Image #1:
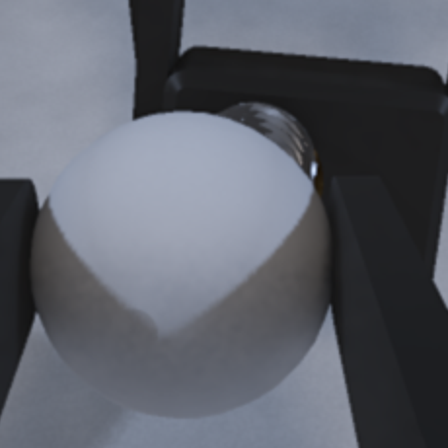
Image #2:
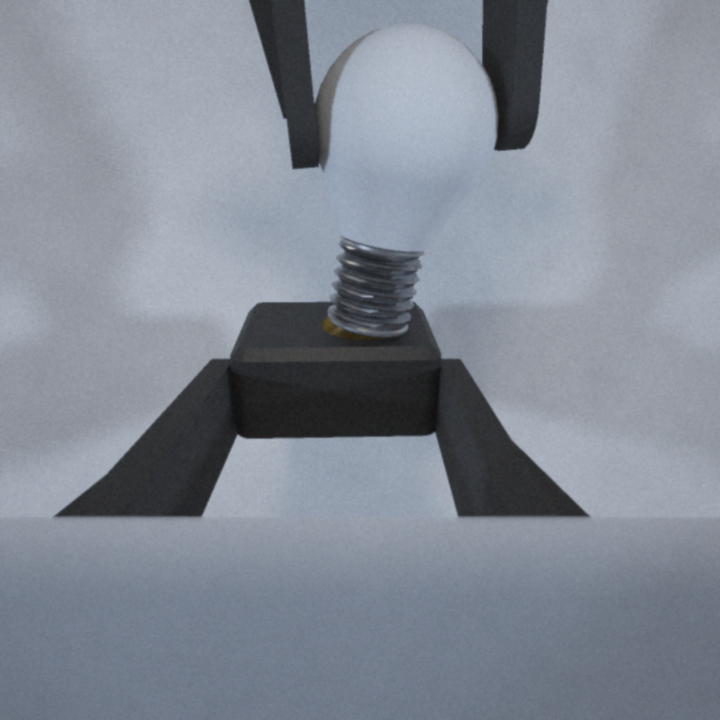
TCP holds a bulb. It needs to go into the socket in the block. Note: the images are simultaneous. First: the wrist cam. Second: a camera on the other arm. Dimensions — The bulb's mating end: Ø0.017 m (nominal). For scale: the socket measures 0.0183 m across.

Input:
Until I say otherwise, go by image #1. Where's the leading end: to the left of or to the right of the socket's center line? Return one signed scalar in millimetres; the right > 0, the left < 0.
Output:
-0.5
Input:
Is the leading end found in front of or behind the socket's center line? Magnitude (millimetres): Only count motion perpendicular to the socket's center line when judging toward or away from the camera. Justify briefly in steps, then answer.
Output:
Image #1: leading end at (257, 158), socket at (258, 180)
Image #2: leading end at (367, 323), socket at (365, 323)
Let g be the gap along the axis, d the offset away from image #1's camera, and s the offset to the right in image #1
s ≈ -0.5 mm
In image #1 it looks -3.0 mm out along the axis: 0.32 g + 0.95 d + 0.01 s = -3.0
In image #2 it looks 0.1 mm out along the axis: 0.94 g + 0.35 d = 0.1
Solving: g = 1.5 mm, d = -3.6 mm
Answer: in front, 3.6 mm
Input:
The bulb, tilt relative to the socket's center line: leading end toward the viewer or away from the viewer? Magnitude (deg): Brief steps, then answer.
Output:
Leading end at (257, 158)
50 mm back along its center line: (144, 316)
If it were straight, that would be at (232, 317)
The difference has a component of 17.2 px away from the viewer
At about 9.44 px/mm, that's 17.2 / 9.44 = 1.8 mm
Its tail end leans asin(1.8 / 50) = 2° that way, so its leading end points toward the viewer
Answer: toward, 2 degrees
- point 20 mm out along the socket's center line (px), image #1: (250, 232)
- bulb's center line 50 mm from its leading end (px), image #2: (419, 47)
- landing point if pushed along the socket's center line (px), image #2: (367, 330)
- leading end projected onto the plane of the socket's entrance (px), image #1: (258, 155)
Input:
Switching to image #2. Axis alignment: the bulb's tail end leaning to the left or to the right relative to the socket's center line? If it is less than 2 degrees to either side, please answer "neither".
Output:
right
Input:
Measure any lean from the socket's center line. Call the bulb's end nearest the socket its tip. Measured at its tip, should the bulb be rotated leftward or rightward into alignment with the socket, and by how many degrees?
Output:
Rightward, 10°
